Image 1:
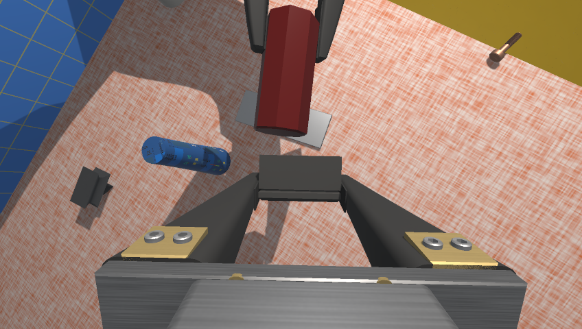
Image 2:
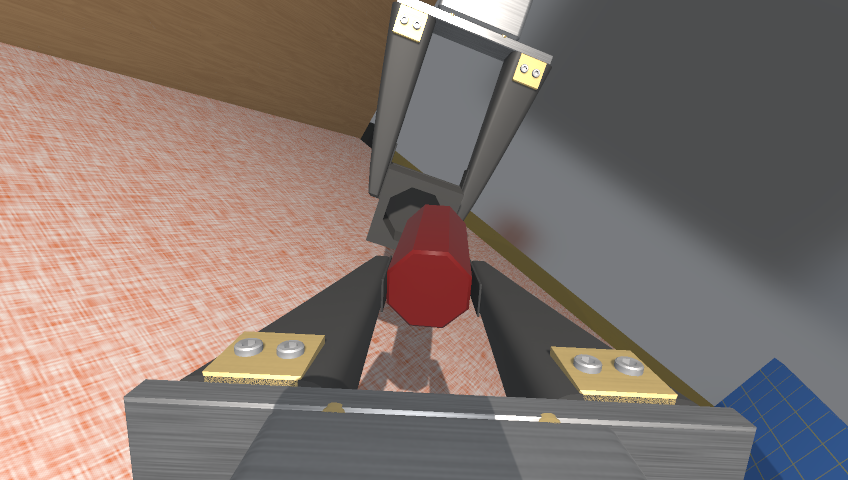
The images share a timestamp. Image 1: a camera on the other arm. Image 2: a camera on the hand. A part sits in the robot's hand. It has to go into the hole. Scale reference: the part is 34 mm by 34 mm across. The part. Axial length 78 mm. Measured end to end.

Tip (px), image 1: [279, 133]
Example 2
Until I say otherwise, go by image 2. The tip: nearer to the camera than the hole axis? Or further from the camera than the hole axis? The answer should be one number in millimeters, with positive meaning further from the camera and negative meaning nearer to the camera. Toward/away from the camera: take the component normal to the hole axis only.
5.0
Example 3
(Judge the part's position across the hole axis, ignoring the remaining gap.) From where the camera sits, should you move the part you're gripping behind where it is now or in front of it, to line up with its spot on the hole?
In front
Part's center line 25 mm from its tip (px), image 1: [284, 96]
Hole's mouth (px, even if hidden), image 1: [299, 157]
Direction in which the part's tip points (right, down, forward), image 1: [-0.11, 0.99, -0.02]
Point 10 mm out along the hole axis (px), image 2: [413, 223]
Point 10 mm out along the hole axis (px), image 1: [299, 142]
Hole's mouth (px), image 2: [414, 218]
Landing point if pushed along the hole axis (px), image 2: [434, 224]
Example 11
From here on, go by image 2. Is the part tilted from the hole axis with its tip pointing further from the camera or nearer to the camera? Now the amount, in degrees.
1.8° further
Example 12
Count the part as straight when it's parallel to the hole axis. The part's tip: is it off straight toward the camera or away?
Away, by 1.8°.
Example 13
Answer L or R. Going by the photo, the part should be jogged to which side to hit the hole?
L
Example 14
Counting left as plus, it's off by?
-12.7 mm
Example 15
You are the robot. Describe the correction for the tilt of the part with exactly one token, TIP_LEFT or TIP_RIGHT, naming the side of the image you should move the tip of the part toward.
TIP_LEFT
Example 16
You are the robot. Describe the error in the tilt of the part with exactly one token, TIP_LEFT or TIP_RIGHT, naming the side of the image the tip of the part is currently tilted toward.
TIP_RIGHT
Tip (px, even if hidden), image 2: [435, 232]
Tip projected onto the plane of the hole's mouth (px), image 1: [279, 156]
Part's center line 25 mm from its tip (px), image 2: [434, 247]
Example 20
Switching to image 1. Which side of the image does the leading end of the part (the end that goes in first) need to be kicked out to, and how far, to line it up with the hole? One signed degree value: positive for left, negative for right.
-5.2°
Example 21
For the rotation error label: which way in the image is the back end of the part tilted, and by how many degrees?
Right, 5.2°
